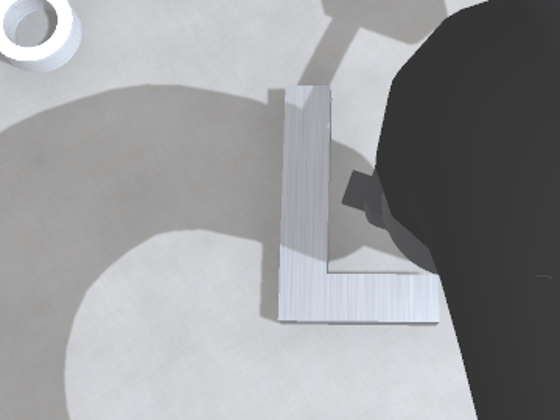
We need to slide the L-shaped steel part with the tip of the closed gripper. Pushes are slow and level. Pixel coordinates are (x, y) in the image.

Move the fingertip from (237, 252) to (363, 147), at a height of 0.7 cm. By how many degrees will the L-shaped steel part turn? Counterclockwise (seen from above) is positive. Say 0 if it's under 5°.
-33
